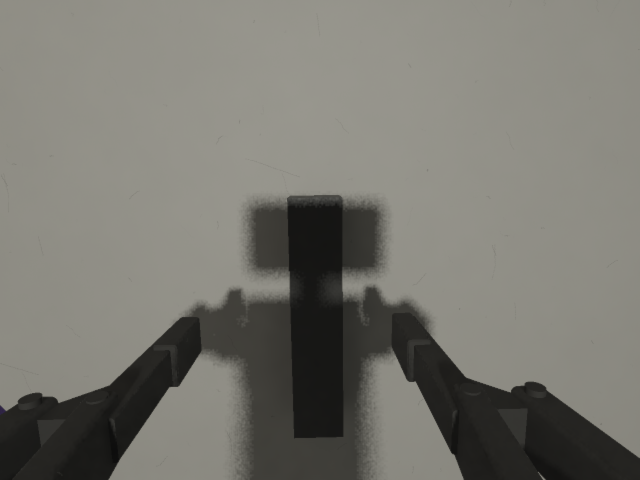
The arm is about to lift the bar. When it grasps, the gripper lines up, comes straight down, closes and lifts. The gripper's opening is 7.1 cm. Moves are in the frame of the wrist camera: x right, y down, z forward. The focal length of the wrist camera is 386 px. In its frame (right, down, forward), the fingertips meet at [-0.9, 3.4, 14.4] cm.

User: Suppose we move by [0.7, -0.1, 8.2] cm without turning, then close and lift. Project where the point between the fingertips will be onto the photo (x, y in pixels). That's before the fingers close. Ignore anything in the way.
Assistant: [316, 296]

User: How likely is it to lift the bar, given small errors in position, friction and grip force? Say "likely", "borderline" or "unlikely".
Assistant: likely
